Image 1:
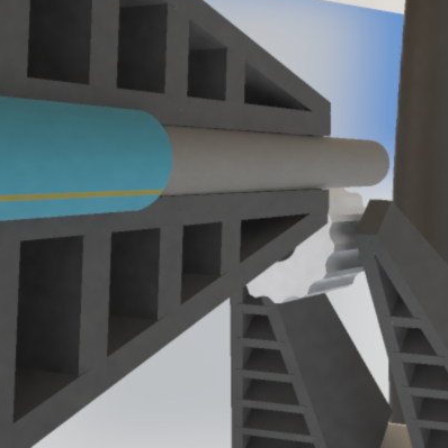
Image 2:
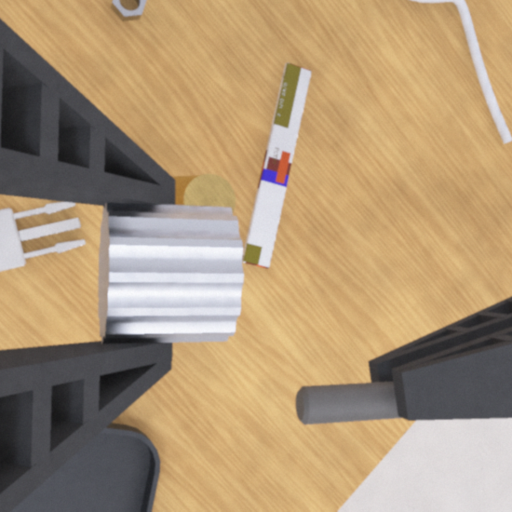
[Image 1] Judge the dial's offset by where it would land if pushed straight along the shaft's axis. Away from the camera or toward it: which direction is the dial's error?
Away from the camera.

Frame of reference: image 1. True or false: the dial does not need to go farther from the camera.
True

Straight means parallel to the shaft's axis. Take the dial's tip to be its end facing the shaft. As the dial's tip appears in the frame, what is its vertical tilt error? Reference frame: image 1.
Tip tilted up

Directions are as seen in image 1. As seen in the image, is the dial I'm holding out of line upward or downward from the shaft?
downward
